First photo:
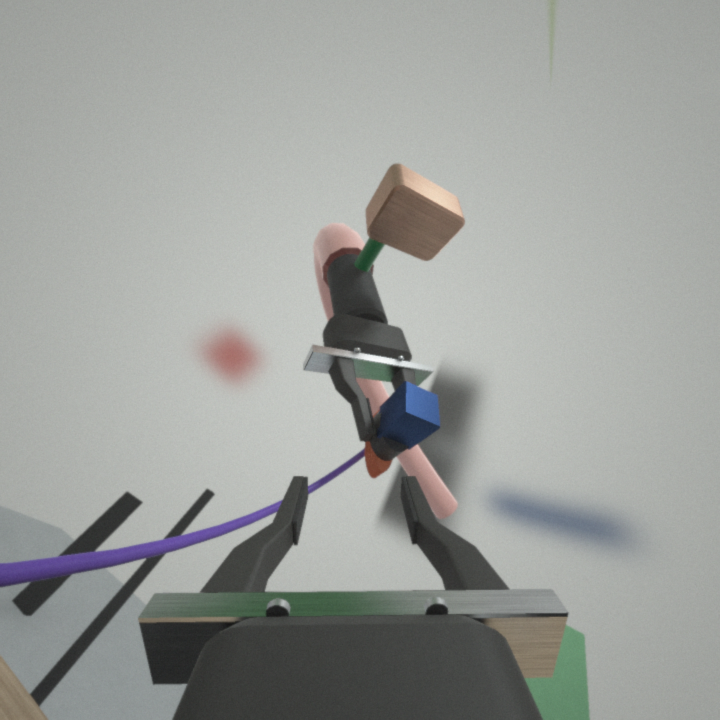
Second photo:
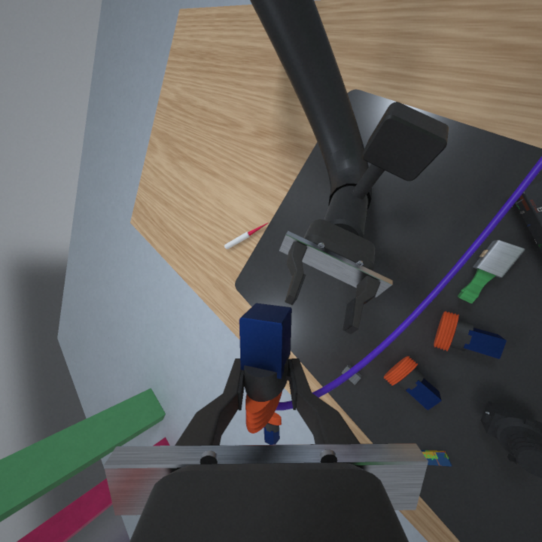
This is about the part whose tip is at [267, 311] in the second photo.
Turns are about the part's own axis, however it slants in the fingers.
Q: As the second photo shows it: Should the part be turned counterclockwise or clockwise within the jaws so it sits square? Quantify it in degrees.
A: counterclockwise, 19 degrees
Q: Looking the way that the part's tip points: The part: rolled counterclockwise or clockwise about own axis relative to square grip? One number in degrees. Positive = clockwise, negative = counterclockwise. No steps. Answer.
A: -19
